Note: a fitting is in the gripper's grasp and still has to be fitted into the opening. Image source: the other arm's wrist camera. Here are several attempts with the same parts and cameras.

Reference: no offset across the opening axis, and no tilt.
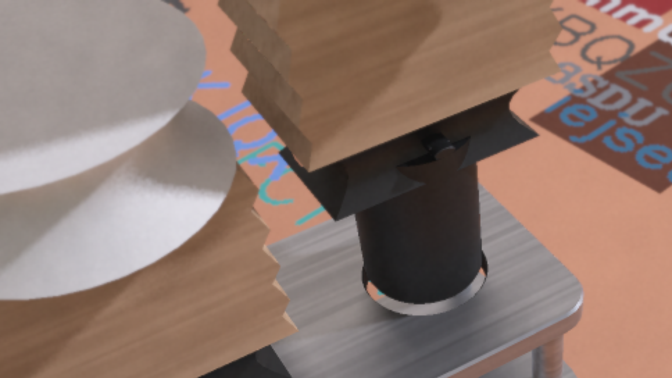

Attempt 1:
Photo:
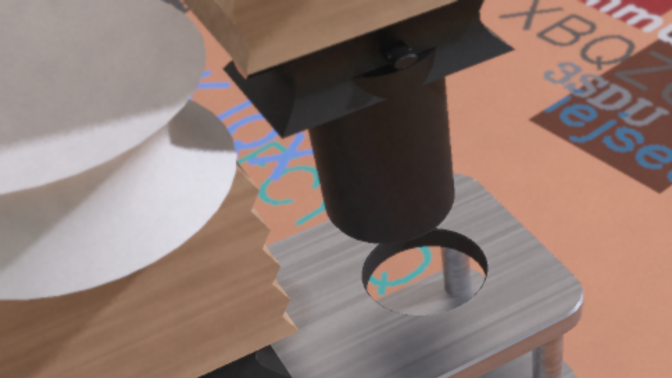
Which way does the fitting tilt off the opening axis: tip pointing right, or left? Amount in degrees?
0 degrees
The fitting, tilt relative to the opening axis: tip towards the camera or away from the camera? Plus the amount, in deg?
0 degrees
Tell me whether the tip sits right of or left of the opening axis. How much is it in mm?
3.6 mm left
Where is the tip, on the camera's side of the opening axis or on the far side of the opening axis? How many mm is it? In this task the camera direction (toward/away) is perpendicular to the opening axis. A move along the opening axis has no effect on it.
2.8 mm to the camera's side

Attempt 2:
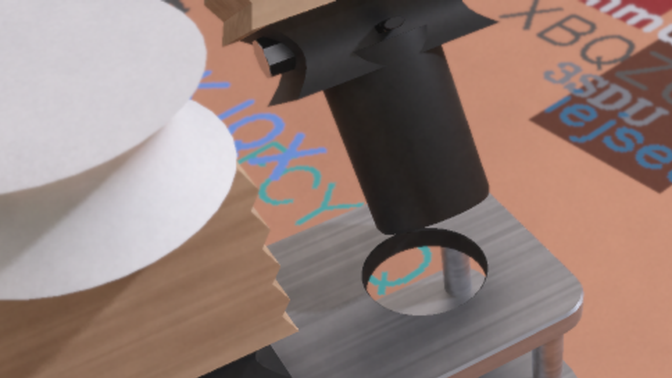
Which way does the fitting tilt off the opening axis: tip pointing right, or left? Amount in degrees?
14 degrees right
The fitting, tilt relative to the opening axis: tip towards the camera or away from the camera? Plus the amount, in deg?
29 degrees towards
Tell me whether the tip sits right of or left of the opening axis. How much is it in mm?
2.5 mm right
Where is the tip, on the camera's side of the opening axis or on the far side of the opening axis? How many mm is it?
3.4 mm to the far side

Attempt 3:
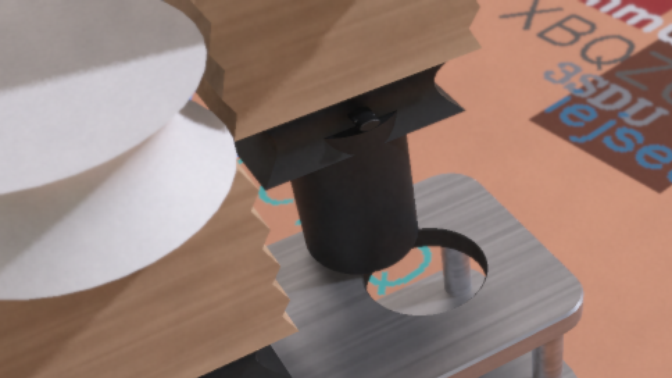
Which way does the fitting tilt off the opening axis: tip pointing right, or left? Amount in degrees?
0 degrees
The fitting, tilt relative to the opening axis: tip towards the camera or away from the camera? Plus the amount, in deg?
0 degrees
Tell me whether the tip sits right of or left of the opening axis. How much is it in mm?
8.7 mm left
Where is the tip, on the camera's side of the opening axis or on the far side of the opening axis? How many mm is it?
9.2 mm to the far side

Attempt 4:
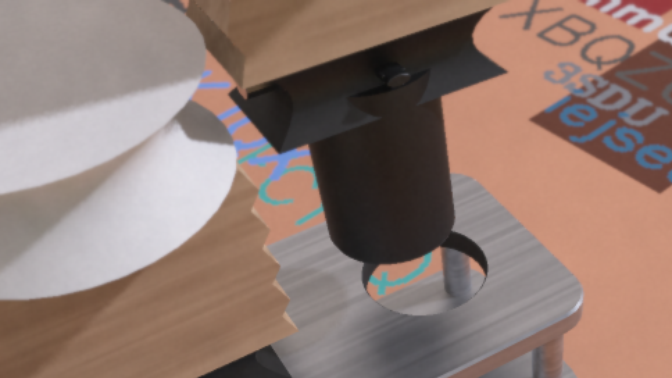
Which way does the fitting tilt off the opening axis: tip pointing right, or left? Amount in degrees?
1 degree right
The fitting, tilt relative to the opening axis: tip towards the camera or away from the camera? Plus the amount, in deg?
5 degrees towards
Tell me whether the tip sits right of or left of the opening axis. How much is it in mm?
3.8 mm left
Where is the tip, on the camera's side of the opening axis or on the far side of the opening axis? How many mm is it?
3.0 mm to the camera's side

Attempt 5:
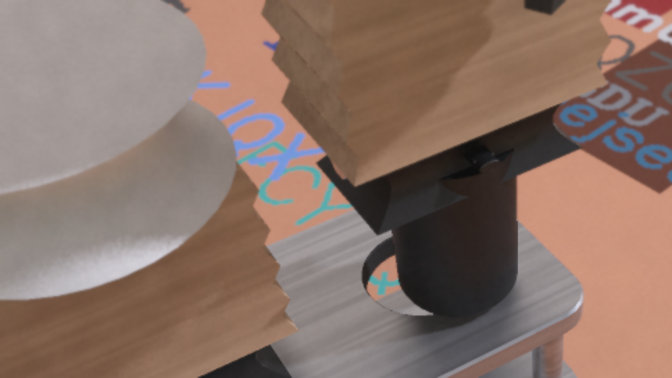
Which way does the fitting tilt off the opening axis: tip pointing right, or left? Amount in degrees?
1 degree left
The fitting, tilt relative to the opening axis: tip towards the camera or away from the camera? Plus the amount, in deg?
0 degrees
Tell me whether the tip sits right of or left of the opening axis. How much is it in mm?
4.9 mm right
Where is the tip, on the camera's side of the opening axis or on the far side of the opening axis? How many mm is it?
3.5 mm to the camera's side

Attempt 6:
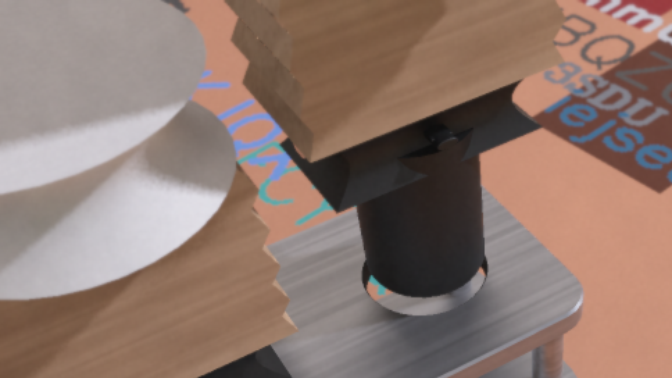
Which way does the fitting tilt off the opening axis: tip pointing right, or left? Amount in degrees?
0 degrees
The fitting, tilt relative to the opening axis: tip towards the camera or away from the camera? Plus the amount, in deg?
0 degrees
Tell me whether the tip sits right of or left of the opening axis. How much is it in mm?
0.4 mm right
